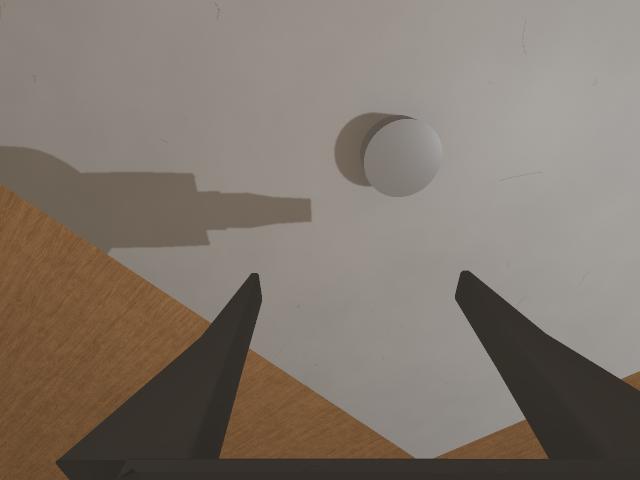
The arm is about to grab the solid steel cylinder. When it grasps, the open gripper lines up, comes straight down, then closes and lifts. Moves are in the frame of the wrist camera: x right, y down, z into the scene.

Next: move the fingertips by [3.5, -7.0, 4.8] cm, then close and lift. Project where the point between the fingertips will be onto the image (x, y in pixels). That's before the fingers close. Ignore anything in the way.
[405, 159]

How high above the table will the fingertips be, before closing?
1.2 cm

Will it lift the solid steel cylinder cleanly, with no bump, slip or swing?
Yes.
